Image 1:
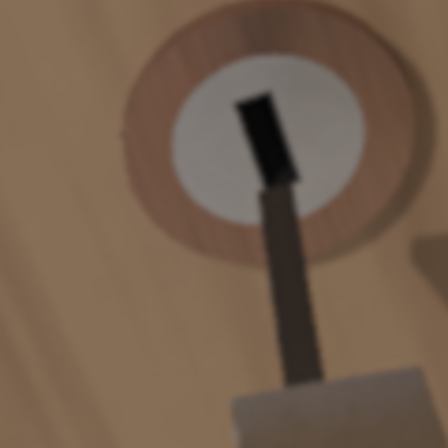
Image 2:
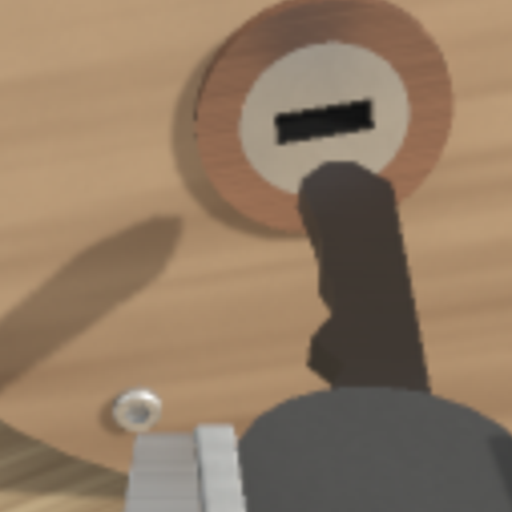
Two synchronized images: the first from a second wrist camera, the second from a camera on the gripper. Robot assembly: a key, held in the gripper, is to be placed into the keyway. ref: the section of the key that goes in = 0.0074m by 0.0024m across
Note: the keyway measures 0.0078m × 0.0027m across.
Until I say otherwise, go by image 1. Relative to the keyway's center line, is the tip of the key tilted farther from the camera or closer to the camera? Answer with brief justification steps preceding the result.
Tip at x=276, y=207
10 mm back along its center line: x=290, y=298
If it were straight, that would be at x=287, y=292
The difference has a component of 6.7 px farther from the camera
At about 12.97 px/mm, that's 6.7 / 12.97 = 0.5 mm
Its tail end leans asin(0.5 / 10) = 3° that way, so its tip points closer to the camera
=> Closer
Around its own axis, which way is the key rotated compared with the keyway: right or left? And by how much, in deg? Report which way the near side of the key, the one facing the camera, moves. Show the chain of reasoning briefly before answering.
Across its tip, its midline runs from x=258, y=210 to x=293, y=204
Matched to the keyway, that would run from x=259, y=212 to x=293, y=201
So it's rolled about 11° right
=> 11° right
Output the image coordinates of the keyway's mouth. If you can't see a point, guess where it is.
x=267, y=142
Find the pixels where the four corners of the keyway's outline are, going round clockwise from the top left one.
x=232, y=102, x=270, y=89, x=302, y=181, x=264, y=193
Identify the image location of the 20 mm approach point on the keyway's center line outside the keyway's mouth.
x=288, y=306
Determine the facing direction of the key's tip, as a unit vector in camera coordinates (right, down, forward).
[0.02, -0.74, 0.67]
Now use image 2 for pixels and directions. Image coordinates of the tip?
x=338, y=175
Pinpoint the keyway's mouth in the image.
x=324, y=121
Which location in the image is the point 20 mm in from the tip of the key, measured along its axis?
x=359, y=324
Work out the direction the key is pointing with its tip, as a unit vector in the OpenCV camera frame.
[0.06, -0.66, 0.75]
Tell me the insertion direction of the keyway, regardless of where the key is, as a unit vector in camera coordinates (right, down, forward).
[0.01, -0.65, 0.76]
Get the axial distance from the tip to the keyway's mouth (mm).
8.5
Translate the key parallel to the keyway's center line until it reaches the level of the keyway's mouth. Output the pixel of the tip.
x=324, y=122
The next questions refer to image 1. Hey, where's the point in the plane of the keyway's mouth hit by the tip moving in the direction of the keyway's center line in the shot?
x=267, y=141
